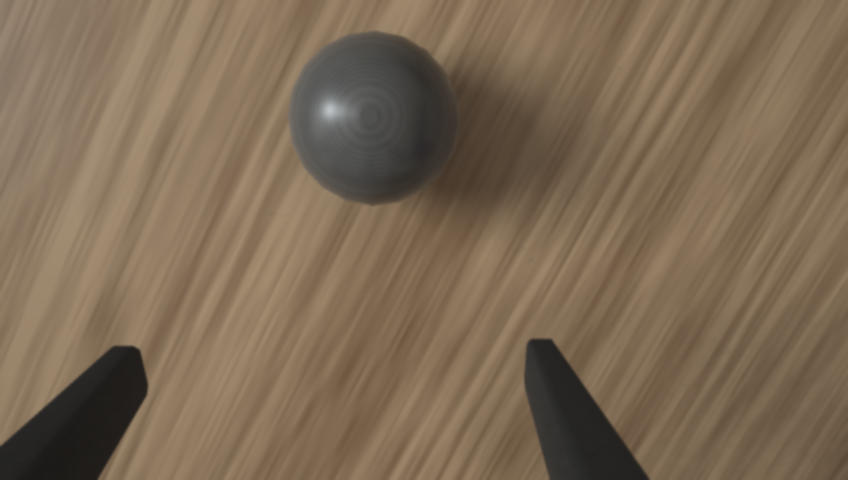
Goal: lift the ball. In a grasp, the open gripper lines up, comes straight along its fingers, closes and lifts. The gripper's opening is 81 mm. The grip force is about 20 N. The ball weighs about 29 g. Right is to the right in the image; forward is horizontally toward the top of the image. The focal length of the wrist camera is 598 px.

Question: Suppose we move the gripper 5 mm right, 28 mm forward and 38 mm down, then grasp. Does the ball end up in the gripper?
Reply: No.

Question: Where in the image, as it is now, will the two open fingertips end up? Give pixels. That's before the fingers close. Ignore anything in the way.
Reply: (219, 215) and (521, 212)

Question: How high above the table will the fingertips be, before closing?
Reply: 25 mm

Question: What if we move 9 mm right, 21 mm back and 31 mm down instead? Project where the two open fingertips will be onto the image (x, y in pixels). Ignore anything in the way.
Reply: (236, 400) and (535, 395)
